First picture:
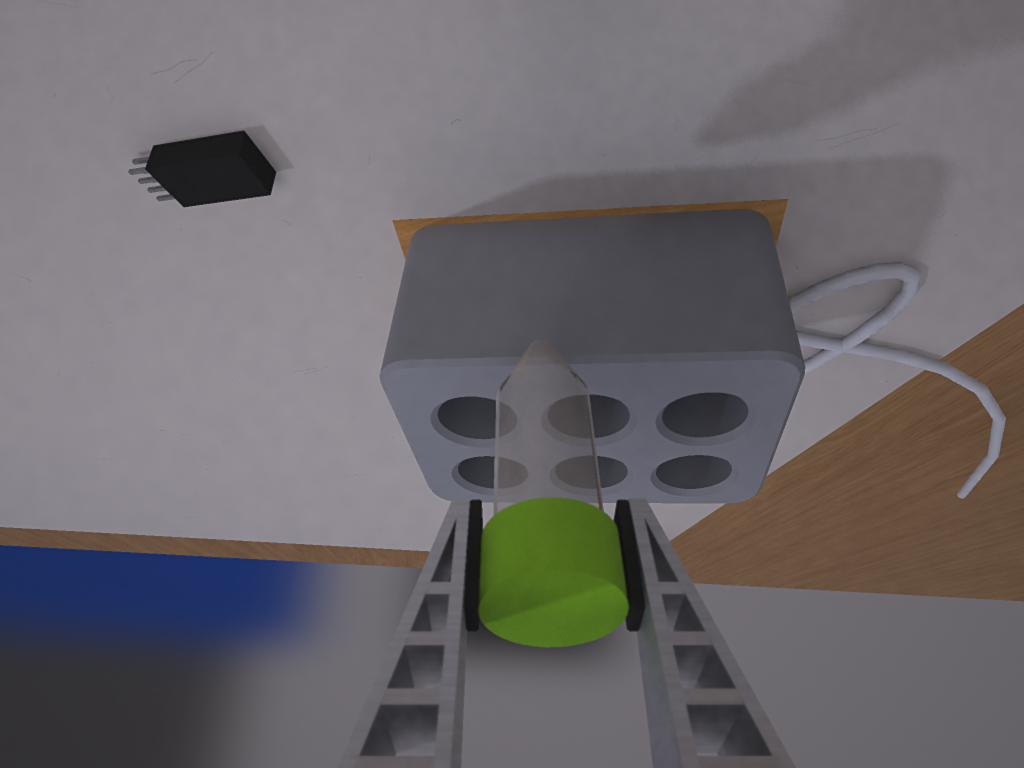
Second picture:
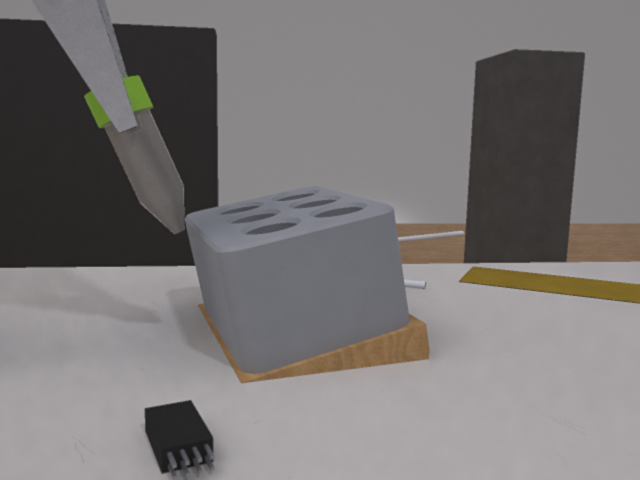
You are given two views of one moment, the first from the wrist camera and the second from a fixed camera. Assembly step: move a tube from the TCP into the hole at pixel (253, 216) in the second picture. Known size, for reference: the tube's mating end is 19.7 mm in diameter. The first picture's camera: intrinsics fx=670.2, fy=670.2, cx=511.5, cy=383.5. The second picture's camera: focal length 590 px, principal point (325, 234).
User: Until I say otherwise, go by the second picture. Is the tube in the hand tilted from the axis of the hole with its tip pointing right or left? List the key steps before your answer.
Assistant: Tip at (179, 231)
30 mm back along its center line: (149, 167)
If it were straight, that would be at (163, 163)
The difference has a component of 14.7 px left
At about 2.42 px/mm, that's 14.7 / 2.42 = 6.1 mm
Its back end leans asin(6.1 / 30) = 12° that way, so its tip points right
Answer: right
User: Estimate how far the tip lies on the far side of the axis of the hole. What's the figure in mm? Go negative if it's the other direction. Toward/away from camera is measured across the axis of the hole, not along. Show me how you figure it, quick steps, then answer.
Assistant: The second picture: tip at (179, 231), hole at (253, 216)
The first picture: tip at (540, 347), hole at (588, 422)
Let g be the gap along the axis, d the offset away from the second picture's camera, and s the offset to the right in the second picture
s ≈ -33.7 mm
In the second picture it looks -0.5 mm out along the axis: 0.98 g + 0.18 d + 0.01 s = -0.5
In the first picture it looks -11.0 mm across the axis (right is positive): 0.99 d - 0.12 s = -11.0
Solving: g = 2.6 mm, d = -15.2 mm
Answer: -15.2
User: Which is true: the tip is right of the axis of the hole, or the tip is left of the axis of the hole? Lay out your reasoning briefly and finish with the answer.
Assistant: Tip at (179, 231), hole at (253, 216)
Gap along the axis ≈ 2.6 mm
Pushed straight in, it lands at (180, 237)
Its miss has a component of 75.5 px left
Scale that way ≈ 2.24 px/mm
Offset = 75.5 / 2.24 = 33.7 mm
Answer: left
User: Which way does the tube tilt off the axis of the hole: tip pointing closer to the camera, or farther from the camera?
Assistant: closer
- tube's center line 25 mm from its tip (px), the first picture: (544, 425)
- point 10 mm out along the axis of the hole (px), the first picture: (588, 453)
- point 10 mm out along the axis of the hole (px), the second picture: (249, 195)
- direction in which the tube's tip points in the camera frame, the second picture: [0.37, 0.91, 0.21]
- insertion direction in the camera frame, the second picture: [0.17, 0.96, 0.23]
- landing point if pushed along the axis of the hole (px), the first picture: (540, 338)
